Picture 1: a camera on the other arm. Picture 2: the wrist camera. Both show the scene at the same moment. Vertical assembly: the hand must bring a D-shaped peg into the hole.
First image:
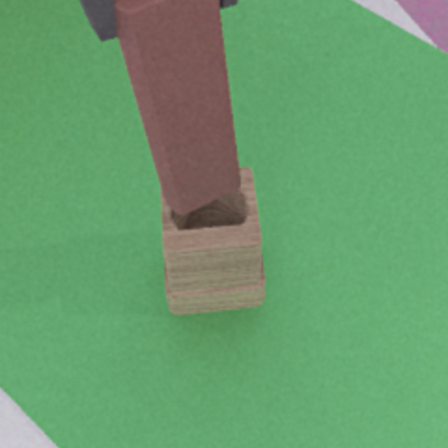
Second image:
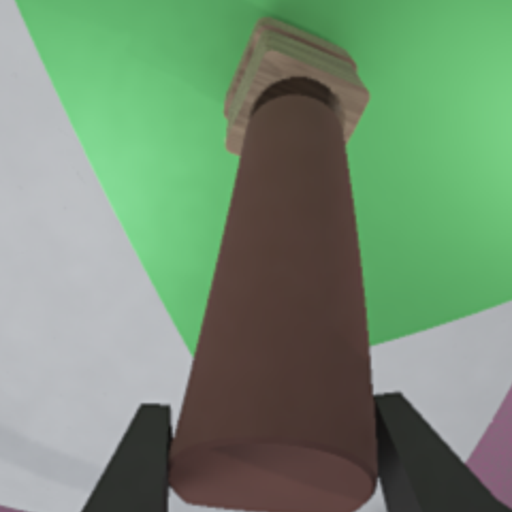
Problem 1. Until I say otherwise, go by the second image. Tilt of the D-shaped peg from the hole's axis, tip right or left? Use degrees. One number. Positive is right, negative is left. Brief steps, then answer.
Tip at (294, 140)
50 mm back along its center line: (290, 232)
If it were straight, that would be at (310, 223)
The difference has a component of 20.6 px left
At about 4.09 px/mm, that's 20.6 / 4.09 = 5.0 mm
Its back end leans asin(5.0 / 50) = 6° that way, so its tip points right
Answer: +6
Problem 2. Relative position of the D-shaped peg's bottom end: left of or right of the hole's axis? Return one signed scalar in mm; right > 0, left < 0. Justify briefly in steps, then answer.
Tip at (294, 140), hole at (297, 121)
Gap along the axis ≈ 17.7 mm
Pushed straight in, it lands at (290, 120)
Its miss has a component of 6.6 px left
Scale that way ≈ 2.79 px/mm
Offset = 6.6 / 2.79 = 2.4 mm
Answer: -2.4
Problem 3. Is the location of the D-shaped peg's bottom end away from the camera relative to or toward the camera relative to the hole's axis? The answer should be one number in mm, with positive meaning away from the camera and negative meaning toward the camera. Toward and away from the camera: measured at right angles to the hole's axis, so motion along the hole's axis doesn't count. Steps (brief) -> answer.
The second image: tip at (294, 140), hole at (297, 121)
The first image: tip at (201, 185), hole at (209, 207)
Let g be the gap along the axis, d the offset away from the second image's camera, and s the offset to the right in the second image
s ≈ -2.4 mm
In the second image it looks 5.8 mm out along the axis: 0.38 g + 0.92 d + 0.01 s = 5.8
In the first image it looks 9.6 mm out along the axis: 0.57 g - 0.66 d + 0.49 s = 9.6
Solving: g = 17.7 mm, d = -1.0 mm
Answer: -1.0
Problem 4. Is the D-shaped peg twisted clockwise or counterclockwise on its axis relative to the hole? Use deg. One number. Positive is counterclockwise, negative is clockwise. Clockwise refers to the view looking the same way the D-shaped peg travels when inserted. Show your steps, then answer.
Across its tip, its midline runs from (247, 138) to (341, 143)
Matched to the hole, that would run from (250, 122) to (336, 158)
So it's rolled about 22° counterclockwise
Answer: +22
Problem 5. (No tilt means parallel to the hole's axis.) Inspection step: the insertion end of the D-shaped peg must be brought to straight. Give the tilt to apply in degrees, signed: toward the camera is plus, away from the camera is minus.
-2°
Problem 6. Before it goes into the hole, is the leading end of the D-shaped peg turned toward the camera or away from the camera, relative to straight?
toward
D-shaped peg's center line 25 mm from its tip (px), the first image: (195, 152)
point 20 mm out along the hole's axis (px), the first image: (207, 180)
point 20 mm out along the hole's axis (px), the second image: (302, 144)
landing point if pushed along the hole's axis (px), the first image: (203, 209)
